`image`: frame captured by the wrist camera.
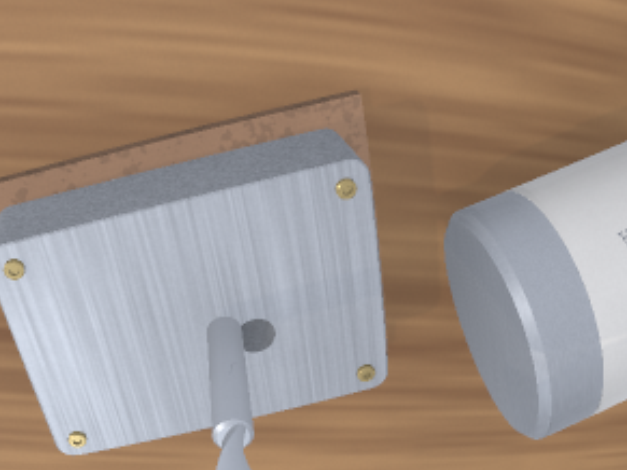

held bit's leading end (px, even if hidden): (223,329)
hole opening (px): (256,335)
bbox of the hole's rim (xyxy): [236, 318, 275, 352]
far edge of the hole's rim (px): (260,351)
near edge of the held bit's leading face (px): (220,317)
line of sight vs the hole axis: 35 degrees
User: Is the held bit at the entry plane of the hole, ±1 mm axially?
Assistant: no
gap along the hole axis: 0.0030 m
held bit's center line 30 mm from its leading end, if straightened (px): (247,423)
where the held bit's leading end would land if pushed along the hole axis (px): (221,321)
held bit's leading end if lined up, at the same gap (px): (258,343)
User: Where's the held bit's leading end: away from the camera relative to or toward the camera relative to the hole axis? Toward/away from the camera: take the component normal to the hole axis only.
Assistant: toward
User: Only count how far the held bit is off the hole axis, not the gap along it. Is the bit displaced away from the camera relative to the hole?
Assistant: No
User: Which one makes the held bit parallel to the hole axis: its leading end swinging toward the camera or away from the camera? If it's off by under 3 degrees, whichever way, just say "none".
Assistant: none
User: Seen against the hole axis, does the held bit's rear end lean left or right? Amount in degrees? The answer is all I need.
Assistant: left, 5 degrees
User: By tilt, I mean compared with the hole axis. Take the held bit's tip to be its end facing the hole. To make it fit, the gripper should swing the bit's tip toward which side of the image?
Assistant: Left
